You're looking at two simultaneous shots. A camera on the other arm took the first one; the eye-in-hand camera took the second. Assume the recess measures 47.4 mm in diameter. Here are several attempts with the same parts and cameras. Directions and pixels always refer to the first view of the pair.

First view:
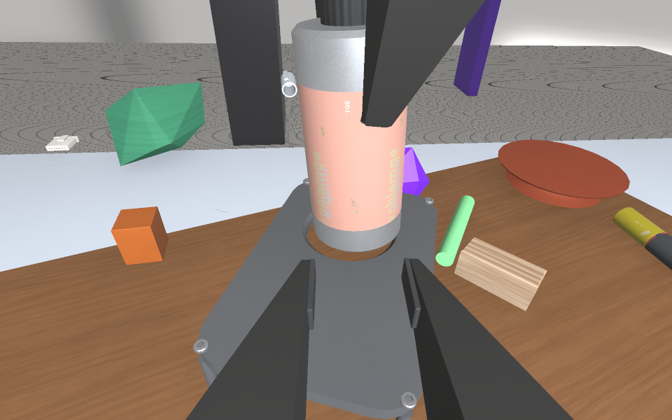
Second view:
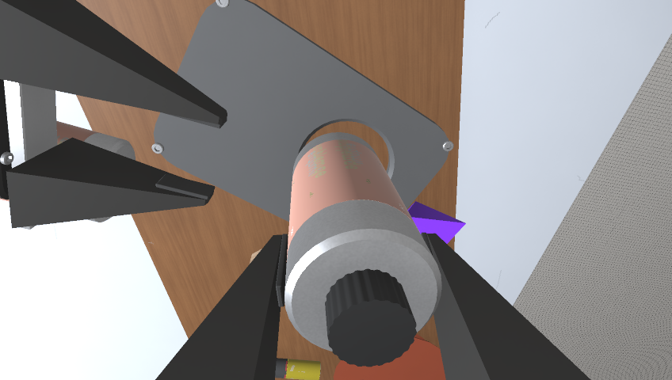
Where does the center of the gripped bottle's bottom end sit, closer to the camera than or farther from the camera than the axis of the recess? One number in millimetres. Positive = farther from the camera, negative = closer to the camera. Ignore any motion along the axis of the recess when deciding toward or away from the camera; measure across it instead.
-3.7
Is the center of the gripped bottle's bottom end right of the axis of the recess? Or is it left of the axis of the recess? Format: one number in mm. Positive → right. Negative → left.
3.8
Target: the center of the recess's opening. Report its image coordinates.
(349, 228)
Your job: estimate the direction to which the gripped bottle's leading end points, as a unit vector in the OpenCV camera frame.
[0.05, 0.81, 0.58]

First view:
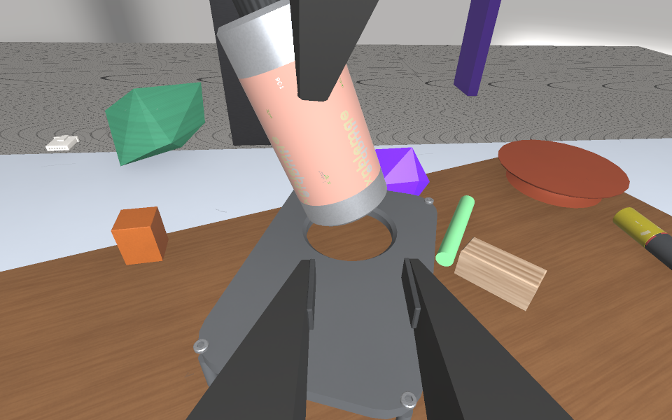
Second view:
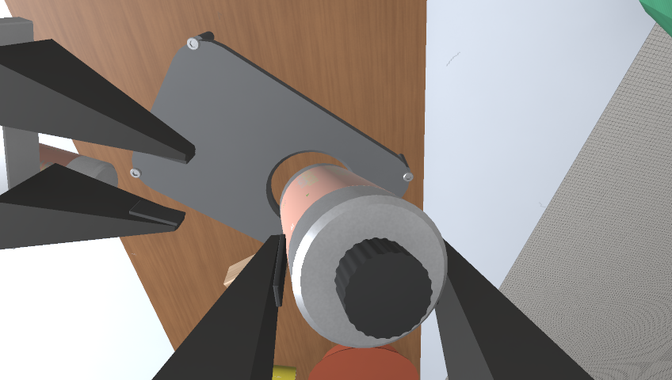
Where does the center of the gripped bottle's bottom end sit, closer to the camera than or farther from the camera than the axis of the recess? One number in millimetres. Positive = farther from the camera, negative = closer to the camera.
5.6
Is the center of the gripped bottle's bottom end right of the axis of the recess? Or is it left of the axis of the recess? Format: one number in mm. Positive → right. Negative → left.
-2.0
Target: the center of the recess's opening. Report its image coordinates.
(349, 228)
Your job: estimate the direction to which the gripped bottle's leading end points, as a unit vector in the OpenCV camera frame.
[0.34, 0.78, 0.52]

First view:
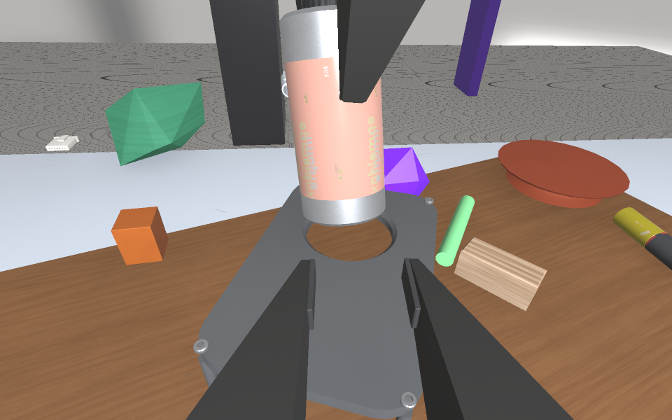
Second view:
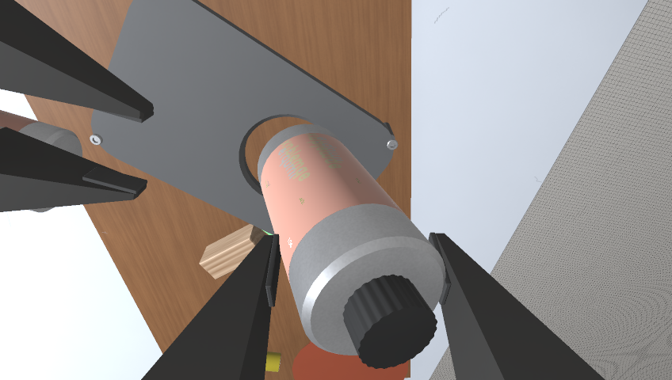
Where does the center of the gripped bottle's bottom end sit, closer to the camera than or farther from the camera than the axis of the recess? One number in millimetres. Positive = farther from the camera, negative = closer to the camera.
6.5
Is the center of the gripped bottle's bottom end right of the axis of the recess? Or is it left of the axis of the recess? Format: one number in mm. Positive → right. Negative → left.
-3.4
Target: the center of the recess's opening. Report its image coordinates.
(349, 228)
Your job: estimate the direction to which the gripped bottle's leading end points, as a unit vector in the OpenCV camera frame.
[0.08, 0.93, 0.36]
